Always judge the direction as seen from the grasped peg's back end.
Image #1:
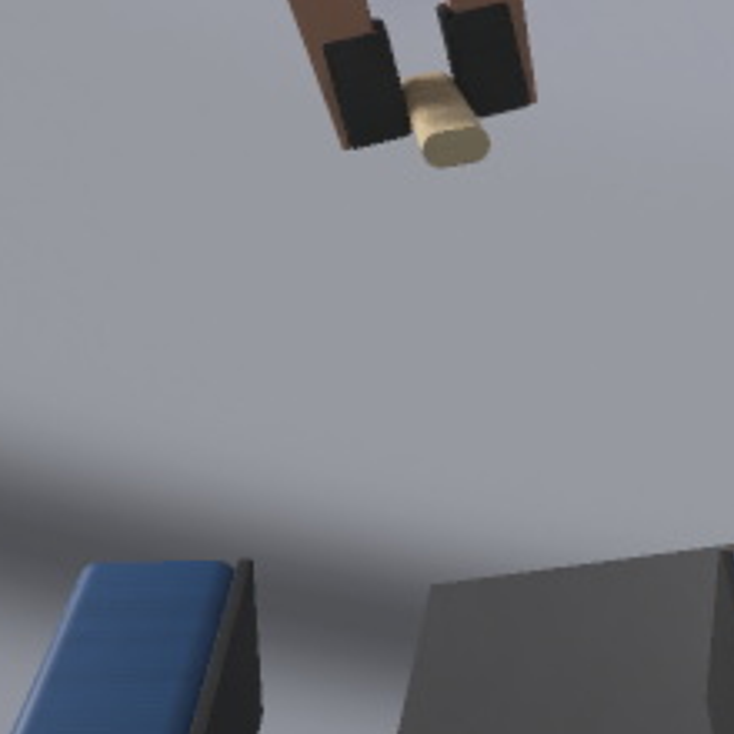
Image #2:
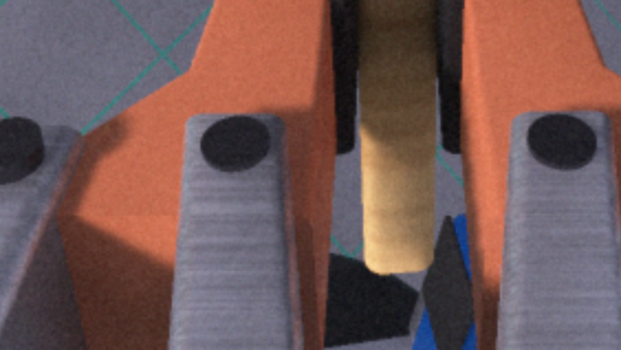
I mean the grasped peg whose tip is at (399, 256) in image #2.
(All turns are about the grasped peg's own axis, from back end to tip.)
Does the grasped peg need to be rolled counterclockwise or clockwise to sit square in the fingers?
Clockwise
